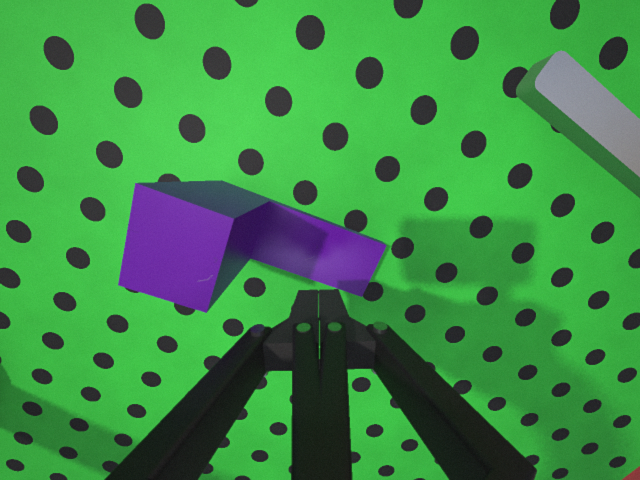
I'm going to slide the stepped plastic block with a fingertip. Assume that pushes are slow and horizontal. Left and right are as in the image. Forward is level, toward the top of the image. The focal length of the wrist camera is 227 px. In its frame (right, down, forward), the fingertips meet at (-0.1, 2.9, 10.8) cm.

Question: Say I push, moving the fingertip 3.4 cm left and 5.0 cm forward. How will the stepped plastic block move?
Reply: It slides, and turns counterclockwise by about 25° (seen from above).

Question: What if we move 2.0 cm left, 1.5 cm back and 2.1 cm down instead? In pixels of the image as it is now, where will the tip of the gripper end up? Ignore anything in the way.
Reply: (283, 304)

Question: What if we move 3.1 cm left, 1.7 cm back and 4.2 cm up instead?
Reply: (220, 419)

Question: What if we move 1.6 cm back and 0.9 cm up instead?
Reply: (318, 341)

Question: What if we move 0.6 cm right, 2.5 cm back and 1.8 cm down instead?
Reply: (328, 322)

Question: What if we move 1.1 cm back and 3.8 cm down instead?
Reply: (318, 285)

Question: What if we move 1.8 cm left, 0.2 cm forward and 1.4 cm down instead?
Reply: (285, 282)

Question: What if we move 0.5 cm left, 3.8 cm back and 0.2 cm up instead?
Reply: (308, 367)
